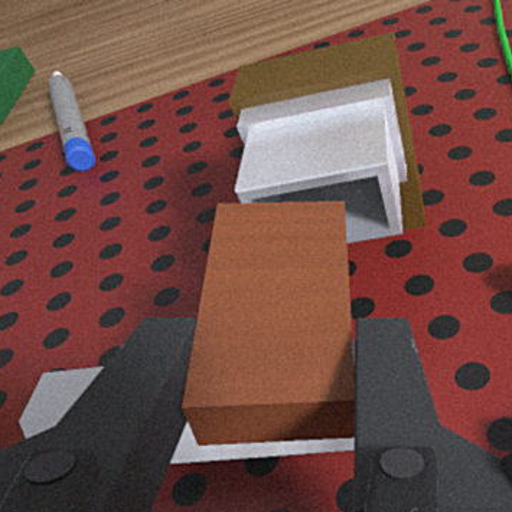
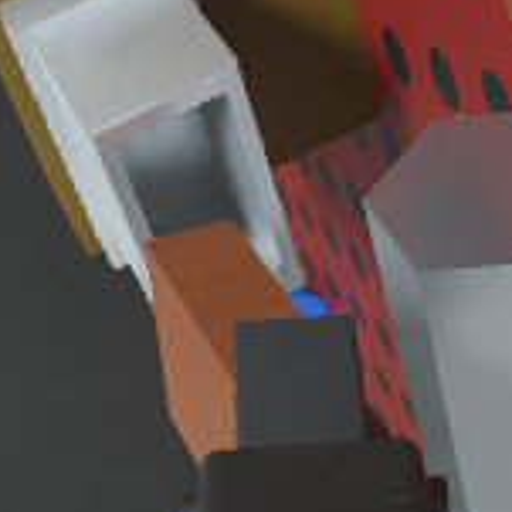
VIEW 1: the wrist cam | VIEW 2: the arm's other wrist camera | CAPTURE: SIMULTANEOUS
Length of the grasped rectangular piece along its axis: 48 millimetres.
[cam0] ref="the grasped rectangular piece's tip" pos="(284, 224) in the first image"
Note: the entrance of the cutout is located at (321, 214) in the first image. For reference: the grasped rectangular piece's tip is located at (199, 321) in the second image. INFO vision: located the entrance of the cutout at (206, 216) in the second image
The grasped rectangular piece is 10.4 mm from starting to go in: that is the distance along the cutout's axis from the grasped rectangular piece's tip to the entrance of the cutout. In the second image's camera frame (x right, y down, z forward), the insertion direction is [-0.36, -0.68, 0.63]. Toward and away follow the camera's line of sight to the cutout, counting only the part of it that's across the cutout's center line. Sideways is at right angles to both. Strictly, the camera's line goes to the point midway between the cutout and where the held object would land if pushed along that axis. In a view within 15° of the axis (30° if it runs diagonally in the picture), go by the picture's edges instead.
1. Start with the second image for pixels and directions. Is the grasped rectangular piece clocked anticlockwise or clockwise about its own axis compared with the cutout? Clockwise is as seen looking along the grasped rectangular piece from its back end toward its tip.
Clockwise

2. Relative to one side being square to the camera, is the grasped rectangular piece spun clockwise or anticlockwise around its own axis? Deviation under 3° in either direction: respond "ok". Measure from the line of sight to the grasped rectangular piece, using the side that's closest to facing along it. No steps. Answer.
Clockwise

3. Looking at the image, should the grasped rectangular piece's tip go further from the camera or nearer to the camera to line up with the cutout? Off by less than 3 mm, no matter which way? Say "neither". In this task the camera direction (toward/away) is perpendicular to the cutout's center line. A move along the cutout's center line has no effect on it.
Nearer

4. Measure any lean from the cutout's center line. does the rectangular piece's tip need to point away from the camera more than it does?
no

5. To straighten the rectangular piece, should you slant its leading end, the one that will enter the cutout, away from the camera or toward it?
toward
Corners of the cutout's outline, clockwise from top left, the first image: (250, 199), (377, 175), (389, 228), (272, 248)
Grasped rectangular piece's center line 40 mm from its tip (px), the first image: (276, 382)
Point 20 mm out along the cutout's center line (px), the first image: (317, 275)
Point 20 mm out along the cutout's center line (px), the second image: (265, 307)
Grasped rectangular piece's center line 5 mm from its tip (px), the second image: (213, 343)
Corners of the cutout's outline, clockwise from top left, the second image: (115, 144), (225, 92), (287, 279), (189, 326)
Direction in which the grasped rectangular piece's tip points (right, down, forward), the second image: [-0.37, -0.65, 0.67]
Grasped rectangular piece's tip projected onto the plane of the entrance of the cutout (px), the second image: (171, 274)
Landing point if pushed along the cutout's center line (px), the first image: (288, 193)
